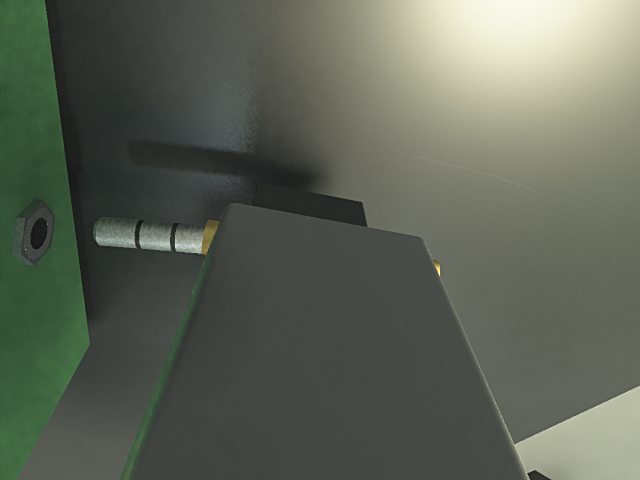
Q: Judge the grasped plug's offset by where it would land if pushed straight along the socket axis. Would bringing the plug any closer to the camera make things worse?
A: No
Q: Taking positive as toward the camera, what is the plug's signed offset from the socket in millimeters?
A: -0.8 mm
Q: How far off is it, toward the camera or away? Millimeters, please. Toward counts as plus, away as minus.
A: -0.8 mm
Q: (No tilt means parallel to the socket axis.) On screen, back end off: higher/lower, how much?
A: Higher, 5°
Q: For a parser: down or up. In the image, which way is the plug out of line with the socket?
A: up
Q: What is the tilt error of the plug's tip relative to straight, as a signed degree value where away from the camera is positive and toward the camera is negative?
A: +3°
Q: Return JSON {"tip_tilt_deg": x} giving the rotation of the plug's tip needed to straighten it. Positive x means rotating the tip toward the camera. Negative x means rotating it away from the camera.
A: {"tip_tilt_deg": 3}
